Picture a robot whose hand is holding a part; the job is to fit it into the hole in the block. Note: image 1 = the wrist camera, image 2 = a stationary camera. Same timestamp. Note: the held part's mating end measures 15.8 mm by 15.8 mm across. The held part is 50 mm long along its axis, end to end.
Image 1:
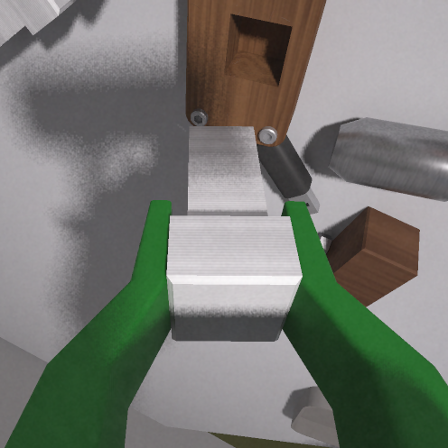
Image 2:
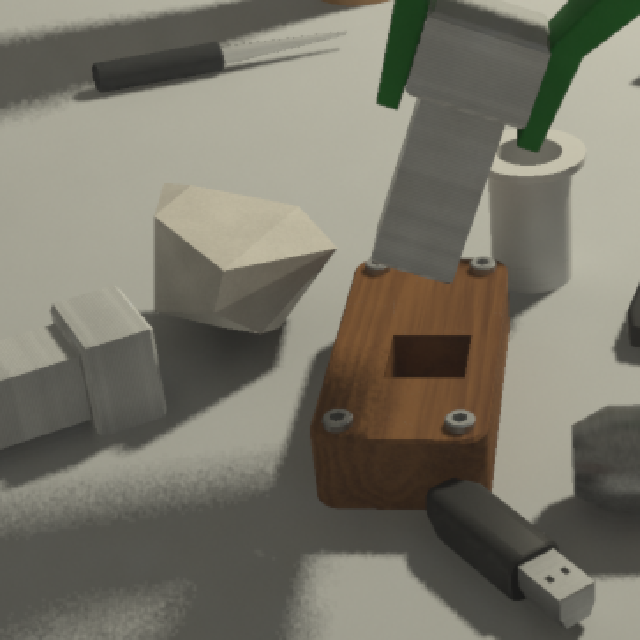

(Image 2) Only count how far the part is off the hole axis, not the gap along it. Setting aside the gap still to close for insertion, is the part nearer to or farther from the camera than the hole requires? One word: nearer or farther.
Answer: nearer
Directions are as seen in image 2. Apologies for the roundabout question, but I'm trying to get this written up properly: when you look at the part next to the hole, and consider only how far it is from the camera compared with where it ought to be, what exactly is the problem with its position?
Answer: It's too close to the camera
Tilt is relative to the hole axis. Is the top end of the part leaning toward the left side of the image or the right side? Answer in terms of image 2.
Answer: Right side
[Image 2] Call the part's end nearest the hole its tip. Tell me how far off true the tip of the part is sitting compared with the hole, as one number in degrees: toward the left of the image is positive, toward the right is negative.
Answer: 20°
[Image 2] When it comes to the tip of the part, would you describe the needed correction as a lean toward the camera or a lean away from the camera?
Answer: Away
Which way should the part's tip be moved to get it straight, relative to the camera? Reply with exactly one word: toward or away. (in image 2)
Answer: away
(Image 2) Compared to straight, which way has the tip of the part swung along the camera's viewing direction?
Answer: Toward the camera
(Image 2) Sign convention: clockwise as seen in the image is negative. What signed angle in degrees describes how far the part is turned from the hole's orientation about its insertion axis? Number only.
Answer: 3
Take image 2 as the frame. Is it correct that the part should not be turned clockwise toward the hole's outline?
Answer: No
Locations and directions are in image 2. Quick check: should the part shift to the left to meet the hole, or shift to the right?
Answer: It should shift to the right.
